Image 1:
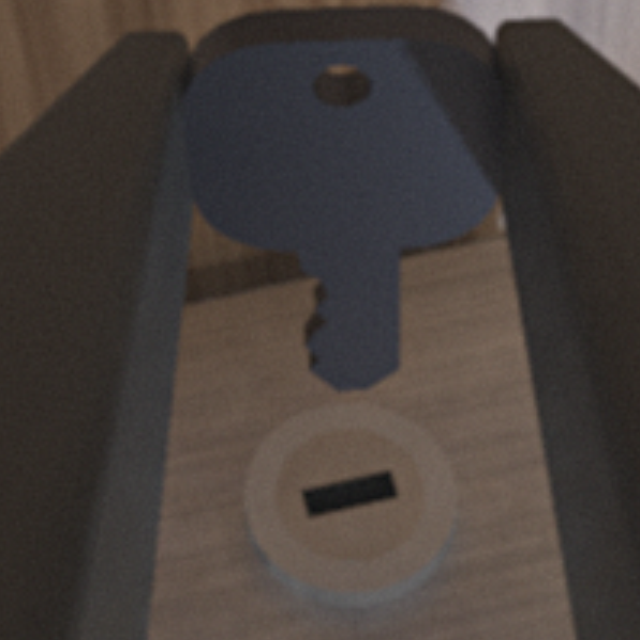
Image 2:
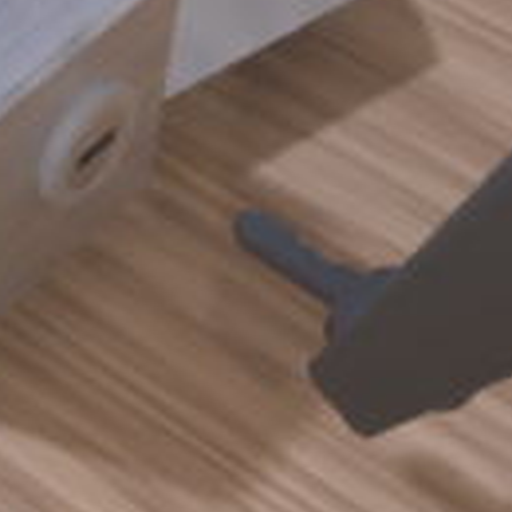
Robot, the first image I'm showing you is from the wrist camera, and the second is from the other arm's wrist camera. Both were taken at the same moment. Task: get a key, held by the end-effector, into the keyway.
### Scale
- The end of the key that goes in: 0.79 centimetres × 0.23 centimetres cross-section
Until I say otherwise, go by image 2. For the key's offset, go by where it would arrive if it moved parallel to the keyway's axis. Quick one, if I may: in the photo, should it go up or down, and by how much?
Down, 2.4 mm

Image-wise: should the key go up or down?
Down

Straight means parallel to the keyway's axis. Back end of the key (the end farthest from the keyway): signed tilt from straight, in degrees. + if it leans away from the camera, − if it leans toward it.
2°

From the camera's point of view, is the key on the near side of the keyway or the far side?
The near side.

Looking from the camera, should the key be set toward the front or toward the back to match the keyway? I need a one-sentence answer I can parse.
It should be set toward the back.
